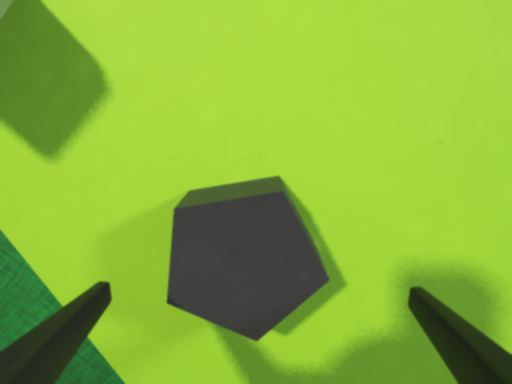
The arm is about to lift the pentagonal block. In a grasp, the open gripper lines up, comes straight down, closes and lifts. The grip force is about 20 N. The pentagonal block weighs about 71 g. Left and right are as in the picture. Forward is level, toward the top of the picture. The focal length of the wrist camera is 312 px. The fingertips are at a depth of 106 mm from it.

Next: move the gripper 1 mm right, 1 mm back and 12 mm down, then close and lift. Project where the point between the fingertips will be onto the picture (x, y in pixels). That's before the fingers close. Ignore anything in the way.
(261, 277)

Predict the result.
The fingers miss it, and close on air.
